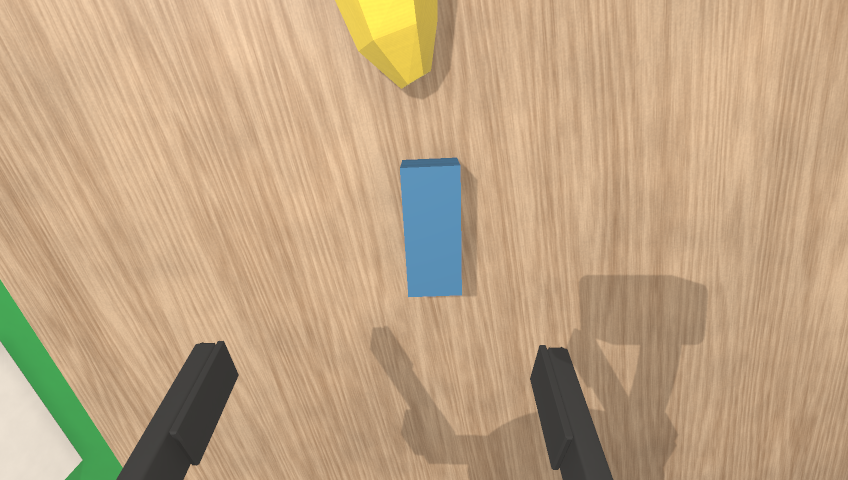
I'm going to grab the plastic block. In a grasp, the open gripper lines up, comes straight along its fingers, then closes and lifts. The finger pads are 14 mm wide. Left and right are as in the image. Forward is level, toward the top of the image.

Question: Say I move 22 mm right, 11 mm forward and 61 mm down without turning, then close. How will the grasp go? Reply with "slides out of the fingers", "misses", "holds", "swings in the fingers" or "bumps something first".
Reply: holds

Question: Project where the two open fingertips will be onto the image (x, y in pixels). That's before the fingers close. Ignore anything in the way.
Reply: (352, 235) and (551, 237)

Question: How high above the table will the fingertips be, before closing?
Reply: 8 mm
